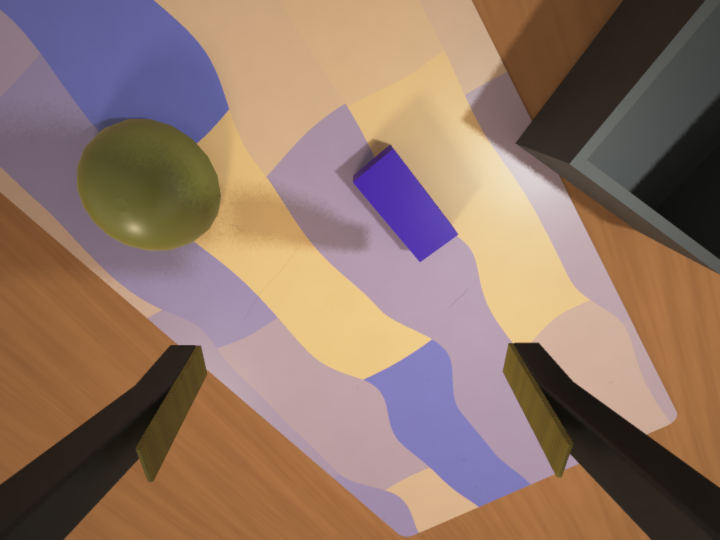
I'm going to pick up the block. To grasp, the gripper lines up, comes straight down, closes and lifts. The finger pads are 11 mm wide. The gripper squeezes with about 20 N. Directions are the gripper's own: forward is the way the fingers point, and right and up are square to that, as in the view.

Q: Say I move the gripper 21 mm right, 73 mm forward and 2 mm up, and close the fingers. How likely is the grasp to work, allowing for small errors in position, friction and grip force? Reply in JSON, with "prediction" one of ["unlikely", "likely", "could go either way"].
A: {"prediction": "unlikely"}
